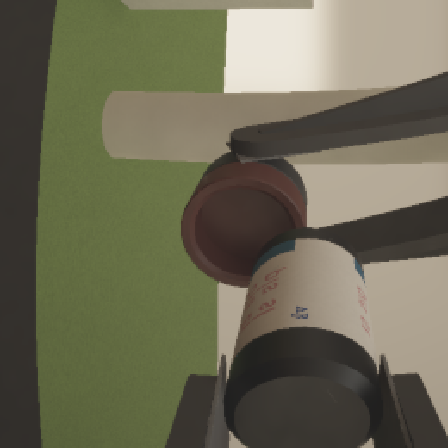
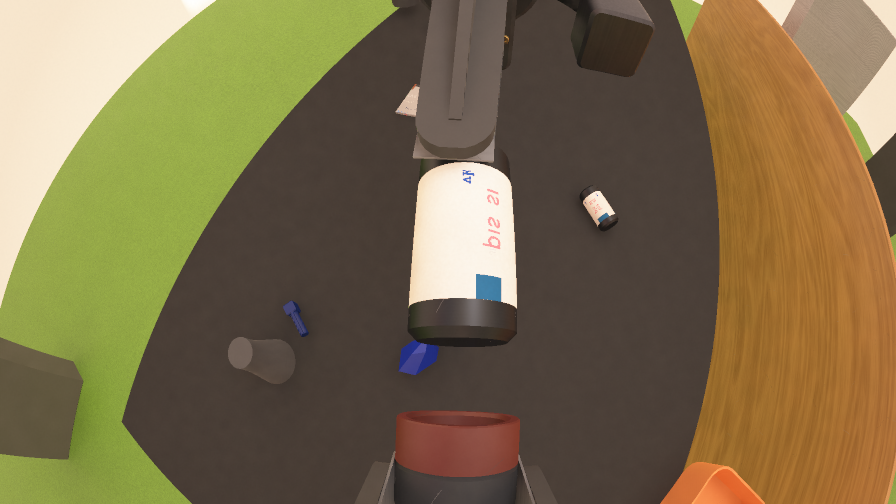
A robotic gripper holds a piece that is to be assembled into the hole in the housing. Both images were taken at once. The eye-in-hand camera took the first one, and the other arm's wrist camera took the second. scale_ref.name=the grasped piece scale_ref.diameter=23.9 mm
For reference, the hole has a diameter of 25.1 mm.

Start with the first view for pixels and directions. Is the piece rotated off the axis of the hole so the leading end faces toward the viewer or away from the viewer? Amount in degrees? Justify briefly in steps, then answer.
If it were straight, the piece would be seen about 30° from end-on
It's seen about 30° from end-on
Its tail end leans 30 - 30 = 0°
Answer: 0°

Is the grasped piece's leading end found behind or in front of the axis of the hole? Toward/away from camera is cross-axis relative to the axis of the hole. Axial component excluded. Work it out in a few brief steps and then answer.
The first view: leading end at [307, 271], hole at [242, 235]
The second view: leading end at [462, 342], hole at [458, 417]
Let g be the gap along the axis, d the offset away from the first view's camera, and s the offset to the right in the first view
s ≈ 16.3 mm
In the first view it looks 4.3 mm out along the axis: 0.45 g + 0.89 d - 0.11 s = 4.3
In the second view it looks 16.2 mm out along the axis: 0.99 g + 0.02 d - 0.13 s = 16.2
Solving: g = 18.6 mm, d = -2.5 mm
Answer: in front

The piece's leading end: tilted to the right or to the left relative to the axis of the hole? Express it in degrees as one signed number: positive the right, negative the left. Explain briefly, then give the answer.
Leading end at [307, 271]
30 mm back along its center line: [304, 353]
If it were straight, that would be at [306, 353]
The difference has a component of 1.4 px to the left
At about 5.81 px/mm, that's 1.4 / 5.81 = 0.2 mm
Its tail end leans asin(0.2 / 30) = 0° that way
Answer: 0
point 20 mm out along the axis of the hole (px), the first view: [232, 273]
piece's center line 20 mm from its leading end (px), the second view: [463, 256]
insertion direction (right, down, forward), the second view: [-0.04, 0.93, -0.36]
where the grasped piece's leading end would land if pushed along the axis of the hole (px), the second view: [458, 426]
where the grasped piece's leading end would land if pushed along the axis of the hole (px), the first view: [308, 235]
